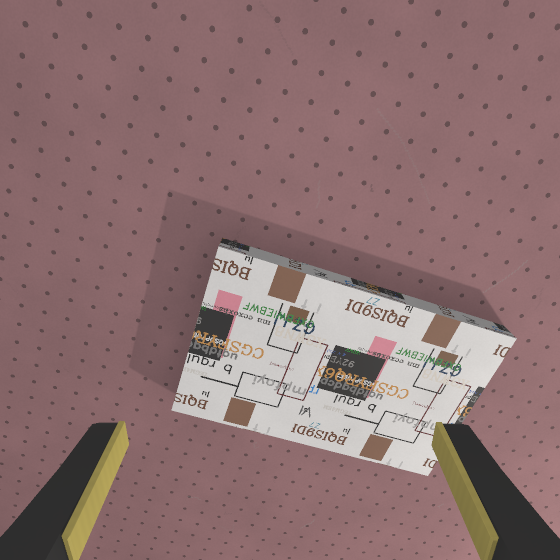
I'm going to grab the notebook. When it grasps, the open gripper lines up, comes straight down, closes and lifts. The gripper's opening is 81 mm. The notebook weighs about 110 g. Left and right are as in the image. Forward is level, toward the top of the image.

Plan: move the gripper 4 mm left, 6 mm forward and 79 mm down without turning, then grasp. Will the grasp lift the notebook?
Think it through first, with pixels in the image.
Open fingertips: (178, 286) and (365, 287)
Their height above the table: 7 mm
Way in: a finger hits the notebook at (368, 292).
Answer: No

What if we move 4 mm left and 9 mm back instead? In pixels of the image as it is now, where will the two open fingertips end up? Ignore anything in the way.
(119, 456) and (414, 457)

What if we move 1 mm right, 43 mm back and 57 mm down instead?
(188, 413) and (376, 413)
